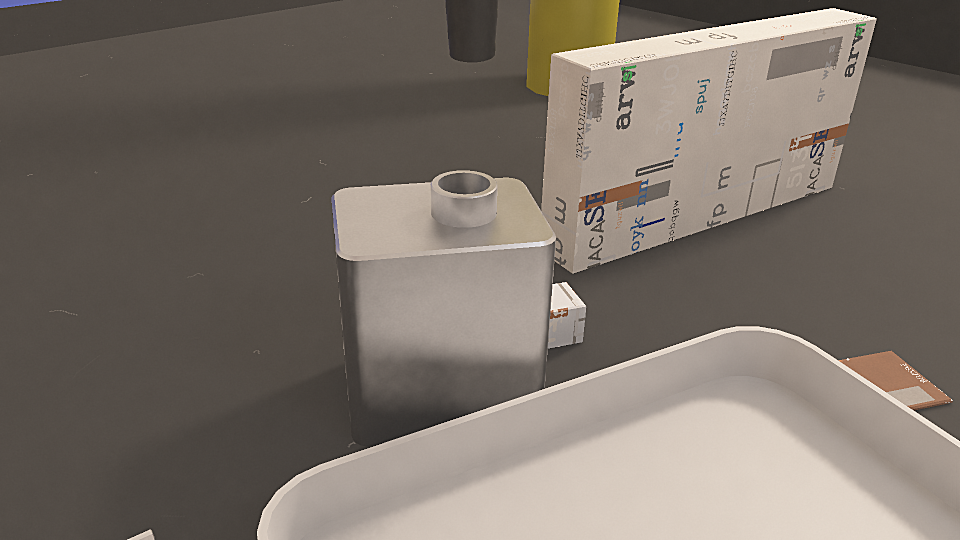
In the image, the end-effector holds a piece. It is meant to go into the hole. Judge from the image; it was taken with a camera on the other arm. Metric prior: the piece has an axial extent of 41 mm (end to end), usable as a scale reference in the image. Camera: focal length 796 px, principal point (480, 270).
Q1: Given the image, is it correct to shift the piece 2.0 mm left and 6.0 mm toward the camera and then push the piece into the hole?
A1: No. Swing the piece's tail end 6° away from the camera, pivoting on its leading end. Then make that move, and guide it straight in.
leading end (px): (472, 53)
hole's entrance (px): (464, 183)
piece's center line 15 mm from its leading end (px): (471, 2)
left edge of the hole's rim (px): (437, 182)
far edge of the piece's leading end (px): (472, 45)
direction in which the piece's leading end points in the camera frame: [0.00, 0.81, 0.59]
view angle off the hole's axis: 66°
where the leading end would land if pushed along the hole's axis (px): (470, 175)
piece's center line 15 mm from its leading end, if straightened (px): (473, 0)
